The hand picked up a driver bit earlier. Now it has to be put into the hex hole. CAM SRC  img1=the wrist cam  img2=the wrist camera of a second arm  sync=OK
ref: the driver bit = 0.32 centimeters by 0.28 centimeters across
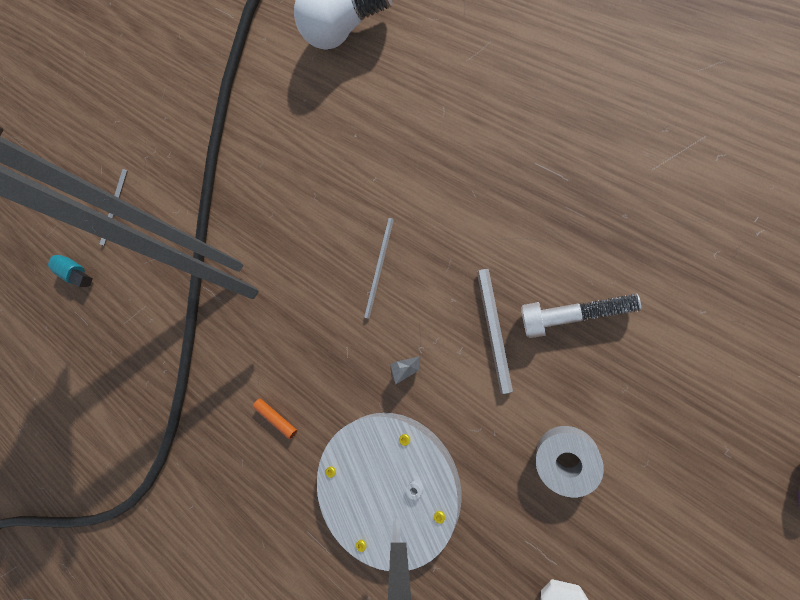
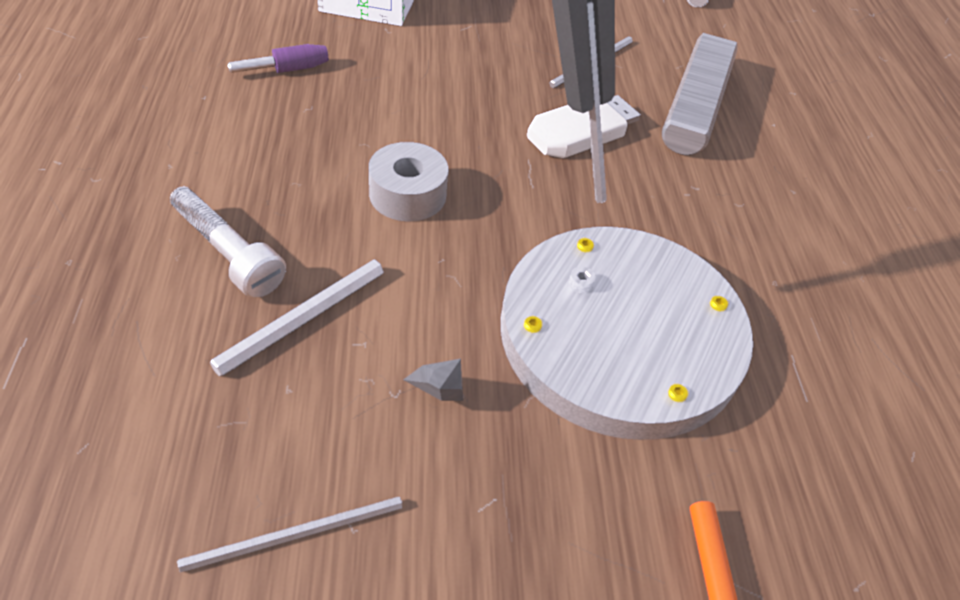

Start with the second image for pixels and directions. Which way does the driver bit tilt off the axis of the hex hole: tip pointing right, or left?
Right

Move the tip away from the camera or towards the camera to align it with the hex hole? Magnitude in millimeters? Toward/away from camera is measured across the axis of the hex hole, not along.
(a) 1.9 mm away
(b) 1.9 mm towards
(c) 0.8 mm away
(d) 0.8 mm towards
b

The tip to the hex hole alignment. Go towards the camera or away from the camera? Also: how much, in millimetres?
Towards, 1.9 mm

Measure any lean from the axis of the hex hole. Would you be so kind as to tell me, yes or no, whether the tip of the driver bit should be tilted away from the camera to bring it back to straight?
Yes

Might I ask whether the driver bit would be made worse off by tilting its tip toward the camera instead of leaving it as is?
Yes
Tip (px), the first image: (396, 522)
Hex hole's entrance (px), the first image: (413, 491)
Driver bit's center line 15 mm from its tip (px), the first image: (396, 540)
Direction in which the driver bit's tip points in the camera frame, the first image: [-0.01, 0.08, 1.00]
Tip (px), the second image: (601, 200)
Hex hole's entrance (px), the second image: (583, 275)
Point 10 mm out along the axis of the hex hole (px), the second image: (589, 252)
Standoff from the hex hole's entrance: 28.9 mm
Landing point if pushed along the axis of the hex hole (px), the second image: (582, 270)
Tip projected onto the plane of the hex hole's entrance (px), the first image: (417, 494)
